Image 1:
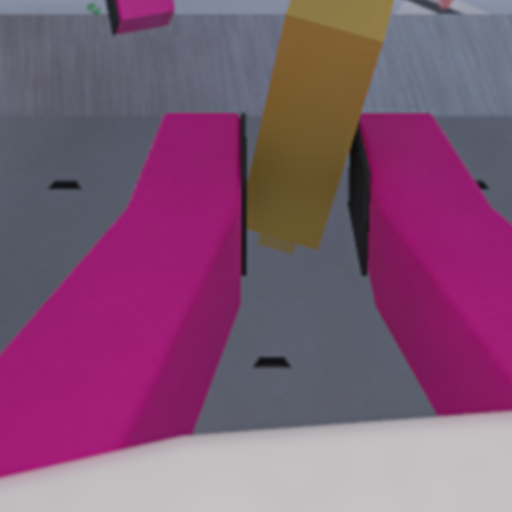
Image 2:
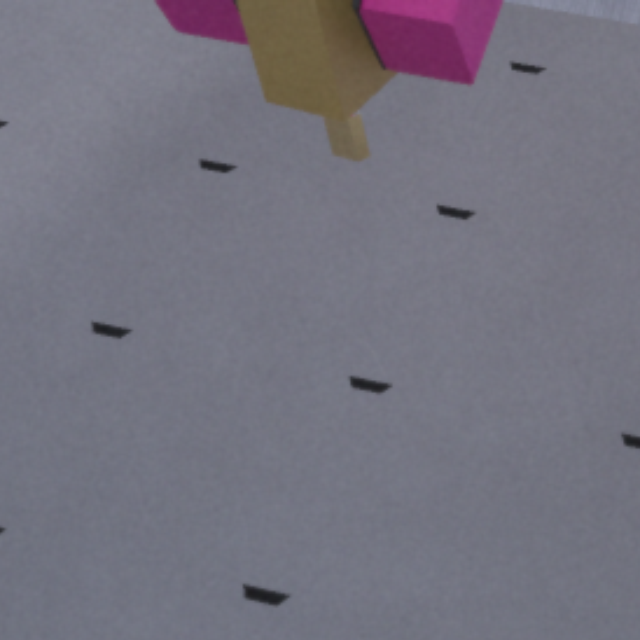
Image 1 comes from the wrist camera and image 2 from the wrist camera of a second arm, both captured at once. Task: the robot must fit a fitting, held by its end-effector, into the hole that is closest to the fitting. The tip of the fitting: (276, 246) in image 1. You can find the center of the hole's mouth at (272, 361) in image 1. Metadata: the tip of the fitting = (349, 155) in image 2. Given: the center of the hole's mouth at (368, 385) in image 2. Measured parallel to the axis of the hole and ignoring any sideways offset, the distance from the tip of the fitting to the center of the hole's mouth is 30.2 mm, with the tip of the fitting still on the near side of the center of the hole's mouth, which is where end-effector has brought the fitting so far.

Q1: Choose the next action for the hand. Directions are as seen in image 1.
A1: Tilt the fitting's rear end 7.7° to the left, pivoting on its tip. Roll it 14.7° anticlockwise, as seen from its rear end. Move the fitting 2.0 mm further from the camera. Then push it straight in.
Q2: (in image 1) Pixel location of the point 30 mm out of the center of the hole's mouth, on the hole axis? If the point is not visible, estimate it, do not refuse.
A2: (276, 233)
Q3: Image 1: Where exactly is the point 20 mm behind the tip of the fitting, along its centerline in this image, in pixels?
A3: (304, 142)
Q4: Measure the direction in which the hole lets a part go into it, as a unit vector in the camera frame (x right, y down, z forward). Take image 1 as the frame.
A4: [0.00, 0.69, 0.72]
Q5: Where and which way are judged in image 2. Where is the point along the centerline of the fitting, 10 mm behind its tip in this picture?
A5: (326, 65)
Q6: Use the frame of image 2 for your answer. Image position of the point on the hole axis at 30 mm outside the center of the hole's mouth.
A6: (341, 169)
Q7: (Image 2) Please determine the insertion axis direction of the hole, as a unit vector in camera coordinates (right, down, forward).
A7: [-0.01, 0.61, 0.79]
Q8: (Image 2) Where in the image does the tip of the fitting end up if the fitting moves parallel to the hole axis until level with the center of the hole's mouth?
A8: (375, 373)
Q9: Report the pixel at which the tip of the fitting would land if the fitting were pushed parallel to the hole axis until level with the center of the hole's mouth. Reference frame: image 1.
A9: (271, 374)
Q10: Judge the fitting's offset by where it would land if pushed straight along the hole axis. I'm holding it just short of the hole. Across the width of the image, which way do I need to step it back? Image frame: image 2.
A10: To the left.
